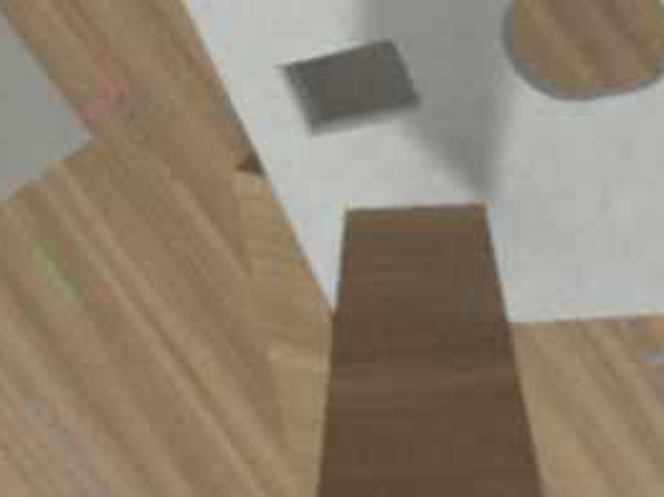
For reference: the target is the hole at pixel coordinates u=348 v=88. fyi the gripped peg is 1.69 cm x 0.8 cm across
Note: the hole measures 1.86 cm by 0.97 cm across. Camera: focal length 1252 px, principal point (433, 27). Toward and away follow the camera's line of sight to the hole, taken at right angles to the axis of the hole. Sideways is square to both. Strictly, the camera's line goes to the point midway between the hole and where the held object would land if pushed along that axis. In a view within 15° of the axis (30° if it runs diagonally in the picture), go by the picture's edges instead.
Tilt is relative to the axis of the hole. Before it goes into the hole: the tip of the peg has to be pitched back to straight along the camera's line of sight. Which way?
Toward the lens

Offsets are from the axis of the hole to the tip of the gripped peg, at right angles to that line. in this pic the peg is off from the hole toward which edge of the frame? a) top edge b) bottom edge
b

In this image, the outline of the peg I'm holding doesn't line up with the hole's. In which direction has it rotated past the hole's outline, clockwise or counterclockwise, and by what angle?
Clockwise, 20.5°.

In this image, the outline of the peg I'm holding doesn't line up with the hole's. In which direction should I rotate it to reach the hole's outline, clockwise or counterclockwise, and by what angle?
Counterclockwise, 20.5°.
